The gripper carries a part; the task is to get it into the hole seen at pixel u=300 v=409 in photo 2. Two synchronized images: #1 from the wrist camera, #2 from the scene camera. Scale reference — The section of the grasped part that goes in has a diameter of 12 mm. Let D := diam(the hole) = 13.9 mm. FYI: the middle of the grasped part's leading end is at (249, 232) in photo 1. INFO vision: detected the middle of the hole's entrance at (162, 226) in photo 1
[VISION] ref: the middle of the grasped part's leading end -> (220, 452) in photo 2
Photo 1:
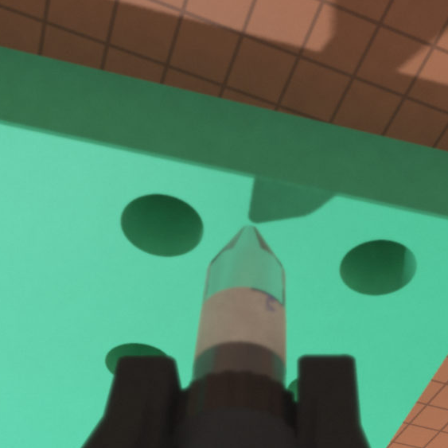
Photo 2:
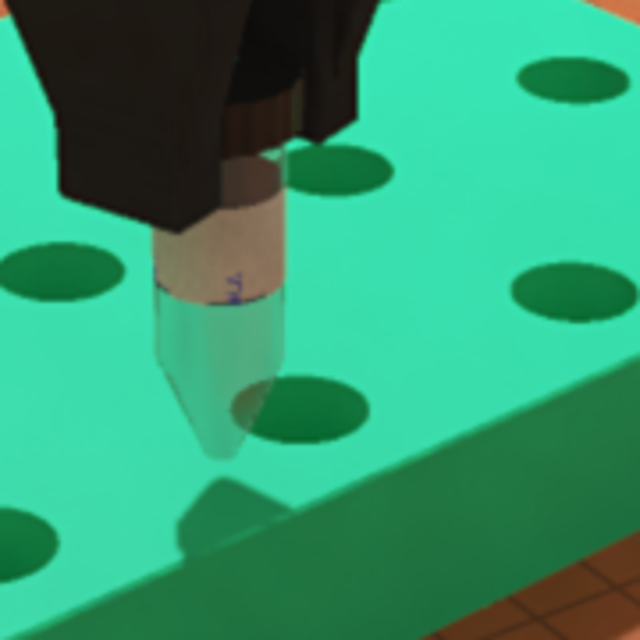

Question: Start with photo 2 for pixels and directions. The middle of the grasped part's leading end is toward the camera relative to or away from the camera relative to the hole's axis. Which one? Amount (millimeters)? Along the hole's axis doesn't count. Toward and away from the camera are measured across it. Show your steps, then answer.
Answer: Photo 2: tip at (220, 452), hole at (300, 409)
Photo 1: tip at (249, 232), hole at (162, 226)
Let g be the gap along the axis, d the offset away from photo 2's camera, and s the offset to the right in photo 2
s ≈ -7.7 mm
In photo 2 it looks -4.1 mm out along the axis: 0.87 g + 0.49 d + 0.01 s = -4.1
In photo 1 it looks 13.8 mm across the axis (right is positive): -0.6 d - 0.8 s = 13.8
Solving: g = 2.5 mm, d = -12.7 mm
=> Toward, 12.7 mm
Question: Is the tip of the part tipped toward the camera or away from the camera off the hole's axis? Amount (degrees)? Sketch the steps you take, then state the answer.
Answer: Tip at (220, 452)
20 mm back along its center line: (219, 265)
If it were straight, that would be at (216, 262)
The difference has a component of 2.6 px toward the camera
At about 5.05 px/mm, that's 2.6 / 5.05 = 0.5 mm
Its tail end leans asin(0.5 / 20) = 1° that way, so its tip points away from the camera
=> Away, 1°
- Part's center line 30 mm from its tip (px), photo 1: (239, 380)
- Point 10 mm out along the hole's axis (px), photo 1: (152, 267)
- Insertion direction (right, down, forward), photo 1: [-0.01, -0.65, 0.76]
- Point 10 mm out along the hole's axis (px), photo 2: (299, 319)
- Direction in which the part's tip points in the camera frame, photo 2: [-0.06, 0.79, 0.61]
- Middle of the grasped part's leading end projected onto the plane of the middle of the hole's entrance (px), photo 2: (221, 475)
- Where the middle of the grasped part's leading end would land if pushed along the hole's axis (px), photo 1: (250, 222)
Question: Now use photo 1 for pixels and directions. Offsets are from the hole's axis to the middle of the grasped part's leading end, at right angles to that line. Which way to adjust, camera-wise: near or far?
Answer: Far.
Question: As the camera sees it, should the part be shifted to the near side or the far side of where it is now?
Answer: the far side
